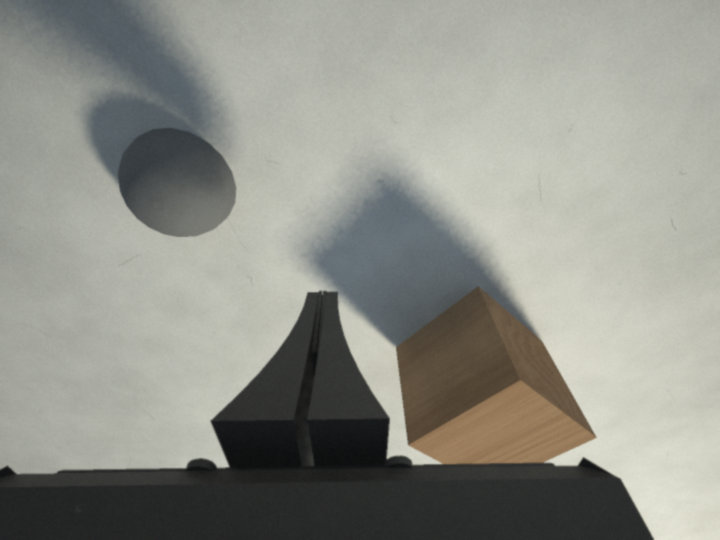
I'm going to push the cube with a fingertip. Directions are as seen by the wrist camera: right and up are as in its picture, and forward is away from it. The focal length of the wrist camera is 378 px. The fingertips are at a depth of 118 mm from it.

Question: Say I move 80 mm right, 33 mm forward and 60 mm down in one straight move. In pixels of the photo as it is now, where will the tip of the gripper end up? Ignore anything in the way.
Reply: [531, 453]

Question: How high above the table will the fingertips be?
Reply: 50 mm

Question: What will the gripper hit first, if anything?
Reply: The cube

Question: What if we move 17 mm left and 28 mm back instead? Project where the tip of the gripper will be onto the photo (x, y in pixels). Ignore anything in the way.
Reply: [239, 325]

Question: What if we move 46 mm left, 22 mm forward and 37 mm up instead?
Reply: [207, 205]

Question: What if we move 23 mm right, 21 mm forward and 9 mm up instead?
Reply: [392, 281]

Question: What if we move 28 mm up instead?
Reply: [324, 221]
